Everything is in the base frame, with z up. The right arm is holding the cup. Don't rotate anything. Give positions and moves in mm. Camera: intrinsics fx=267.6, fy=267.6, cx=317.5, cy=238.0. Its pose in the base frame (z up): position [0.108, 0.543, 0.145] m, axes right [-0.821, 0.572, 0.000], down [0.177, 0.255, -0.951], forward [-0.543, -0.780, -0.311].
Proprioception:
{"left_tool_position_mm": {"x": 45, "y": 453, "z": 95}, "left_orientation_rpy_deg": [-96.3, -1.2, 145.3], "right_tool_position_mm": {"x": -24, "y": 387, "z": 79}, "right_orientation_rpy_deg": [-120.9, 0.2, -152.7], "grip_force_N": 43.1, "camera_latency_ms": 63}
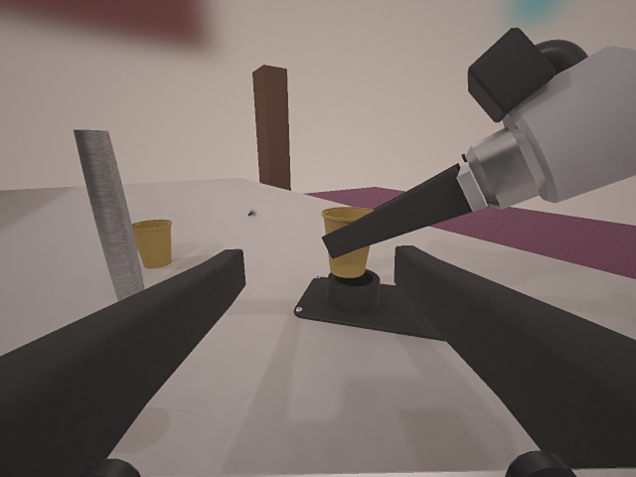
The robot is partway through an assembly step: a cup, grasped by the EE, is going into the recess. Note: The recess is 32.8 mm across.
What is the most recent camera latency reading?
63 ms
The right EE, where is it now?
{"x": -24, "y": 387, "z": 79}
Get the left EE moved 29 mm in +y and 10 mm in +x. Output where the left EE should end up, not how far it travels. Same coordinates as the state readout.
{"x": 55, "y": 482, "z": 95}
